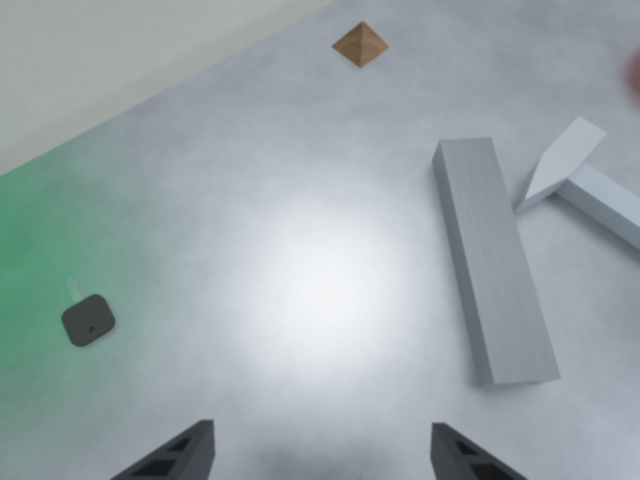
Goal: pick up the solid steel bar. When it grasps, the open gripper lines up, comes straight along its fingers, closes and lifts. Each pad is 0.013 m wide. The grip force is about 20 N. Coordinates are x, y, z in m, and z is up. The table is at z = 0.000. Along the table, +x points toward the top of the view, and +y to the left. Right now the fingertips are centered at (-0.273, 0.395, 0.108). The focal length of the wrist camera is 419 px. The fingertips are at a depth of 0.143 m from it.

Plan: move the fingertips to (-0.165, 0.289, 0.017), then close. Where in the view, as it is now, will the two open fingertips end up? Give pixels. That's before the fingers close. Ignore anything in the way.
(428, 252) and (542, 253)

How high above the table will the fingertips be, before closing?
0.017 m

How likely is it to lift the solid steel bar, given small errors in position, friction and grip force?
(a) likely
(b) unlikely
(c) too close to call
a

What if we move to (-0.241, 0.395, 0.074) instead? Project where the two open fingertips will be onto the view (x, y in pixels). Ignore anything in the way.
(239, 356) and (405, 358)

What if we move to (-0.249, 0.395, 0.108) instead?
(221, 363) and (423, 366)

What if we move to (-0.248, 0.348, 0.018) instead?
(339, 387) and (471, 388)
